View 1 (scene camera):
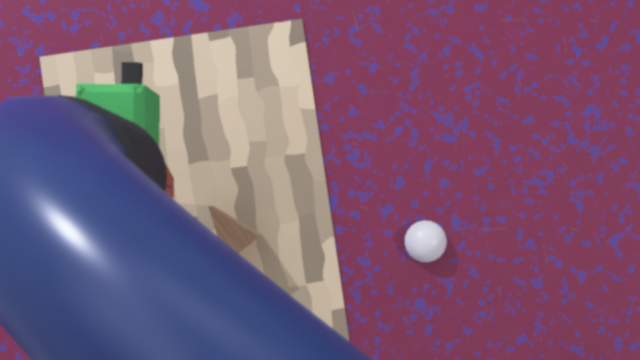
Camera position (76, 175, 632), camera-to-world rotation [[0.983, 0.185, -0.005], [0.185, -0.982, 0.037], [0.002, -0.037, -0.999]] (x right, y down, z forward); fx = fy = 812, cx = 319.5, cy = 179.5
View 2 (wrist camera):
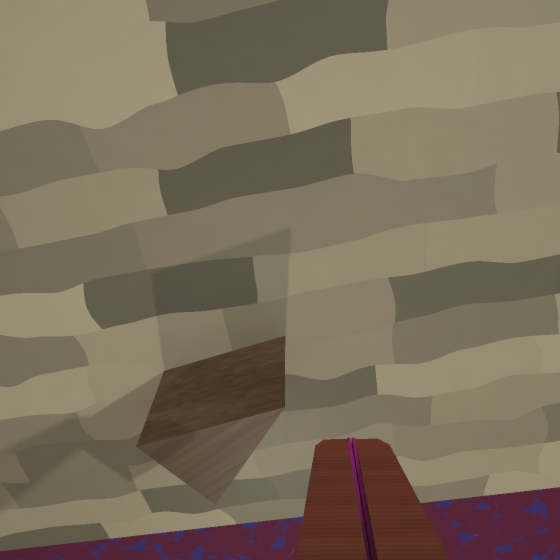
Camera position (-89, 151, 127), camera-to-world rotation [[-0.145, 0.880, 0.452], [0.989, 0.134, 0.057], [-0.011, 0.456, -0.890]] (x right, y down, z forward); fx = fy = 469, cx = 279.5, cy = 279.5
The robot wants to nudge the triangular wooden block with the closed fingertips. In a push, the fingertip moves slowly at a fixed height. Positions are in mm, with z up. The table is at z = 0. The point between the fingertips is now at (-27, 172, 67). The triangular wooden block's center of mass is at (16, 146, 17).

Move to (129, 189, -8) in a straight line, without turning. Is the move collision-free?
No
